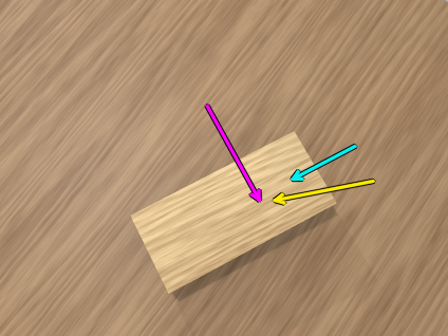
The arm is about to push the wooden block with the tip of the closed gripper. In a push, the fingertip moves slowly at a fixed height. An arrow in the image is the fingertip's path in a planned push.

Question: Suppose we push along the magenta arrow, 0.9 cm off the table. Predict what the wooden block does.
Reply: It slides, and turns clockwise by about 35° (seen from above).
